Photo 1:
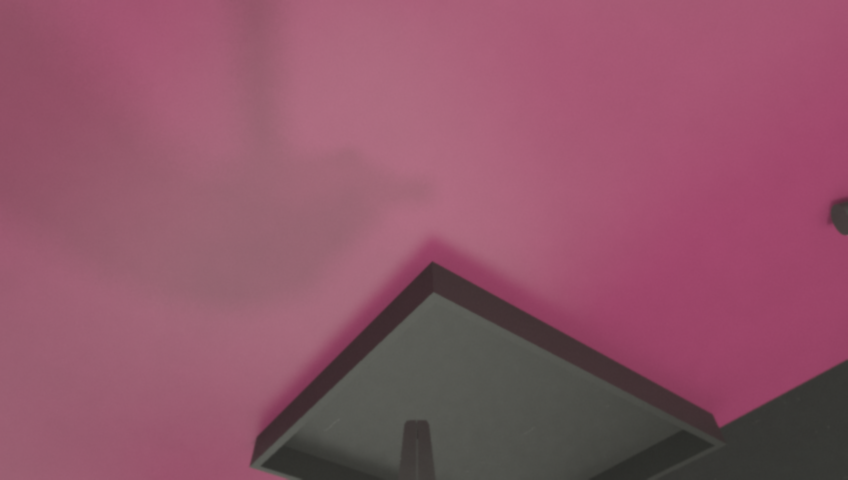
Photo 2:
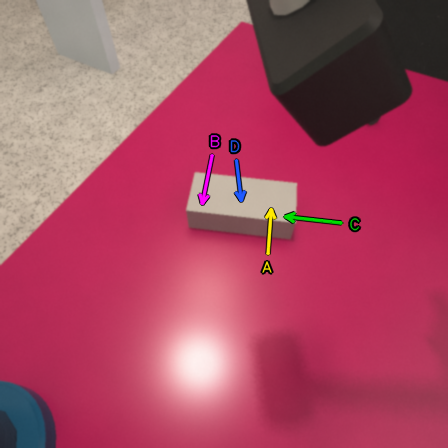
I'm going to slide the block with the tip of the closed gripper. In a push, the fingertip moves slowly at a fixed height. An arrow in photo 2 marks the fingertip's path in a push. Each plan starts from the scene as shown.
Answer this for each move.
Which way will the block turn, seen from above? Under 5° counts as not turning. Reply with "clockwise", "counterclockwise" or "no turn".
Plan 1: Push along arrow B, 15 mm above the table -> counterclockwise
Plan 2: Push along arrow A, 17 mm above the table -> counterclockwise
